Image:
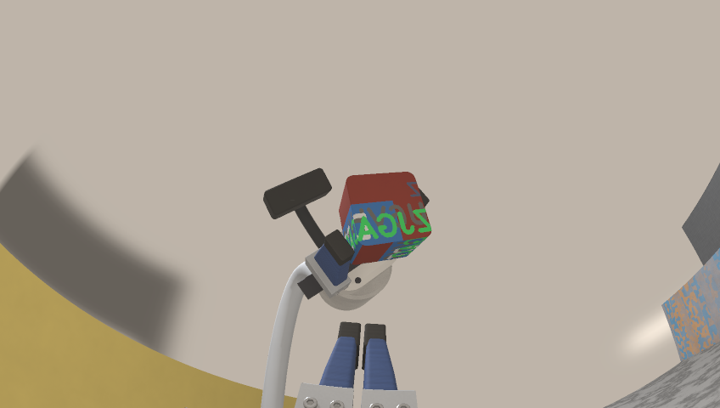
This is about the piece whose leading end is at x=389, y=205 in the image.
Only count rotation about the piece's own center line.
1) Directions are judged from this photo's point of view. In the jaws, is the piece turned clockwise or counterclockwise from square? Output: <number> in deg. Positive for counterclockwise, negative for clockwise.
-26
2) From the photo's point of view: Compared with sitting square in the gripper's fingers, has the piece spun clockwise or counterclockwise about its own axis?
clockwise
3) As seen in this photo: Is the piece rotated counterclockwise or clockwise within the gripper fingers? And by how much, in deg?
clockwise, 26 degrees
